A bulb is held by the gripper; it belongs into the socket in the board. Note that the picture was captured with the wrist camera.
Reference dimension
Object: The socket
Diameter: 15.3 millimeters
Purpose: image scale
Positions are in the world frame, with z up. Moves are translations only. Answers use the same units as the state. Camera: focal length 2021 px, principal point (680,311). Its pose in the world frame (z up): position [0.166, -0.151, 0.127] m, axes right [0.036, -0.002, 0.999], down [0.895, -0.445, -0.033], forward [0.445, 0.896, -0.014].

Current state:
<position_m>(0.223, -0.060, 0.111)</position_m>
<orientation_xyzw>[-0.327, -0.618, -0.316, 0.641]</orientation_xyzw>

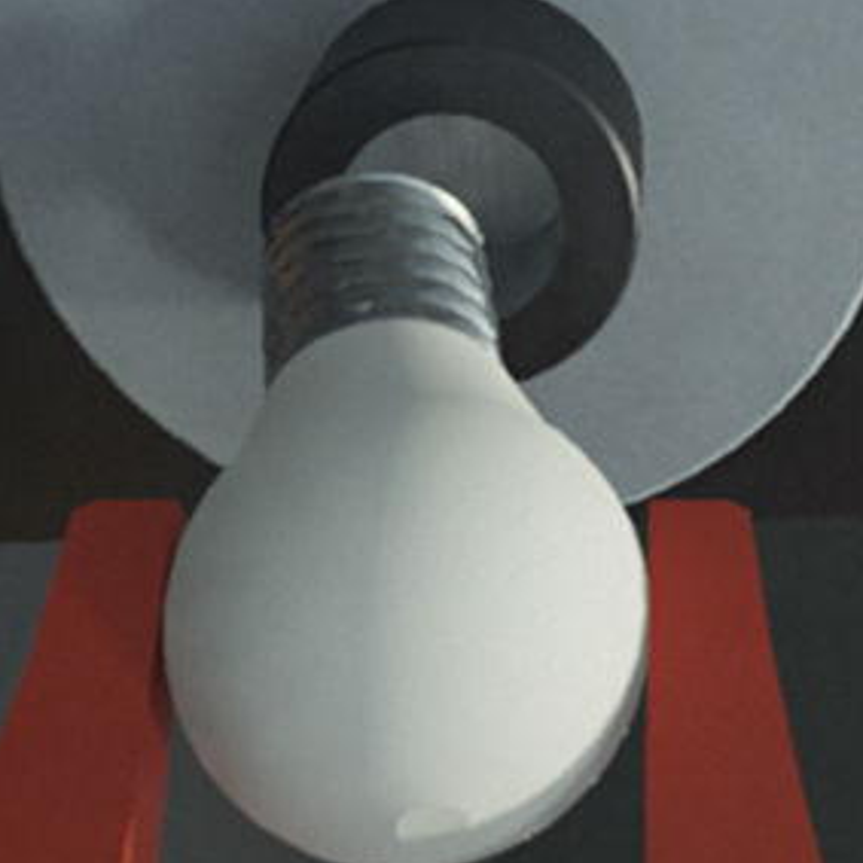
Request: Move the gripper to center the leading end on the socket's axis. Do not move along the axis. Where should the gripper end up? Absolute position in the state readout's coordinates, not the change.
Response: (0.225, -0.060, 0.115)
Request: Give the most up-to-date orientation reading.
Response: [-0.327, -0.618, -0.316, 0.641]
